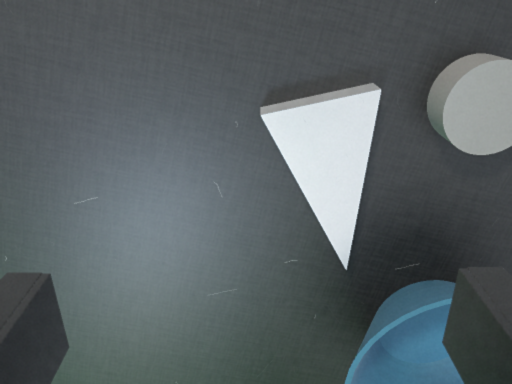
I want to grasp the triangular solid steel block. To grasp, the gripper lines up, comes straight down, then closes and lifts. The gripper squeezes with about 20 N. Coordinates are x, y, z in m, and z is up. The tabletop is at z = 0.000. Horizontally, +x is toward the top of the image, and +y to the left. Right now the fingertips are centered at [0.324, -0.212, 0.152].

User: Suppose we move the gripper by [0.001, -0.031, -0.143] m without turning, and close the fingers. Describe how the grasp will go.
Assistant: It's held firmly, and lifts cleanly.

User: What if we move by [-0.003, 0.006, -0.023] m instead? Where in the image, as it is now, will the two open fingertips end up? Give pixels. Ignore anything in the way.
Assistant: [74, 267] and [396, 264]

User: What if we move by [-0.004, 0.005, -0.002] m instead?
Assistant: [47, 317] and [424, 313]

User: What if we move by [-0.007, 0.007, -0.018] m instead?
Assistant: [65, 287] and [394, 283]

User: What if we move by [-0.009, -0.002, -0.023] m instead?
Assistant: [104, 282] and [418, 278]

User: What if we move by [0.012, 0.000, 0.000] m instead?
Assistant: [51, 270] and [458, 265]
